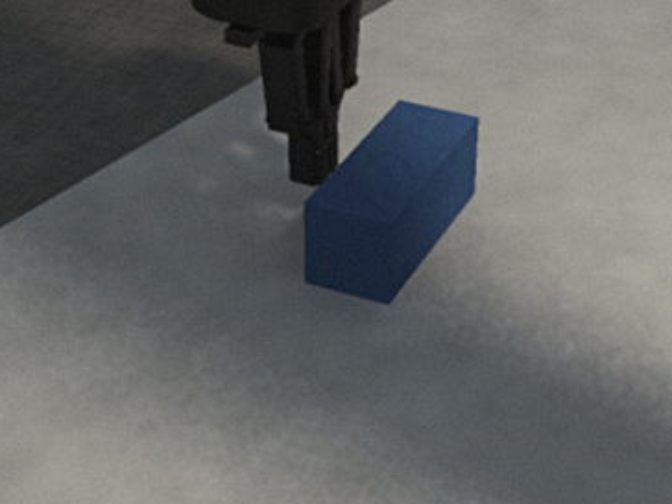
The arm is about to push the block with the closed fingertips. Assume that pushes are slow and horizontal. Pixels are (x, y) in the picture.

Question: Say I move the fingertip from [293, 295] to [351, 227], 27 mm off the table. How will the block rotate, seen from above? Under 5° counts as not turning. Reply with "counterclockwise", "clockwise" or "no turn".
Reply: no turn
